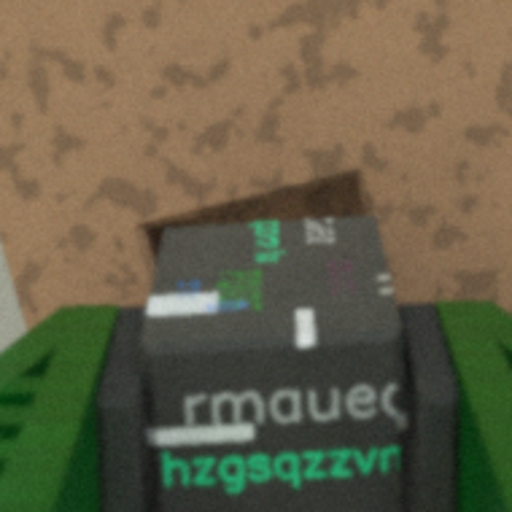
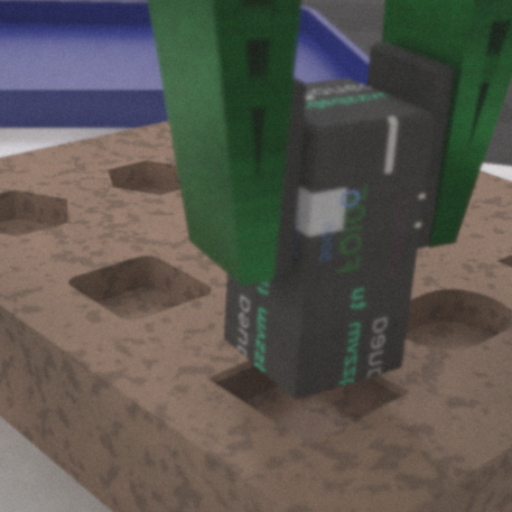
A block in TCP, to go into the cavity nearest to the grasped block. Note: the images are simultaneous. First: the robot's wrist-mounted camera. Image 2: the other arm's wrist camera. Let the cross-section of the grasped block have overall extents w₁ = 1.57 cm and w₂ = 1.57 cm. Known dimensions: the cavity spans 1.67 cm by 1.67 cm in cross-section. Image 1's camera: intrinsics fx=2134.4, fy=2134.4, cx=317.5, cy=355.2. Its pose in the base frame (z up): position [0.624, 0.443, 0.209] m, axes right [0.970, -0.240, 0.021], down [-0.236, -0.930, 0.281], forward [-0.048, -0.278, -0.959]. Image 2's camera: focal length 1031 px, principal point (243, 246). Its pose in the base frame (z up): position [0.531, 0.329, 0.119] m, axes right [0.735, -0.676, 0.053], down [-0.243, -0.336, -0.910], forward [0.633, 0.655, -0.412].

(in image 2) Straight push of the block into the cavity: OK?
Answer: No. Turn the block 10.8° counterclockwise, as seen from its tail end. Then guide it straight in.

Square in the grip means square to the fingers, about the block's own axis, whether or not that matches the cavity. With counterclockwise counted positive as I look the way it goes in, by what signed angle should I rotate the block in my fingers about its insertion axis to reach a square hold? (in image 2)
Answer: -2.8°

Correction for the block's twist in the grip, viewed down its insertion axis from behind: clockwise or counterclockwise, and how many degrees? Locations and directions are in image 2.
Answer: Clockwise 2.8°
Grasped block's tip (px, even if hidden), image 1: (276, 321)
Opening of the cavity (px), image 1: (277, 307)
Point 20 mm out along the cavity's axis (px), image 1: (278, 383)
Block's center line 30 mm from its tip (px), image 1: (278, 449)
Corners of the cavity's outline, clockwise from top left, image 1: (144, 231), (356, 178), (407, 382), (200, 432)
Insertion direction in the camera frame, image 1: [-0.02, -0.28, 0.96]
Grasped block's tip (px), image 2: (310, 356)
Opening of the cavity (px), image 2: (308, 385)
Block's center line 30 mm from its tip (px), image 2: (332, 122)
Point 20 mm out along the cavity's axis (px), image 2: (322, 238)
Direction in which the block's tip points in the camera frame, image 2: [-0.05, 0.91, 0.41]
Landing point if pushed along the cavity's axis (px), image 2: (308, 385)
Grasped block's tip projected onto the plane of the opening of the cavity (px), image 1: (276, 307)
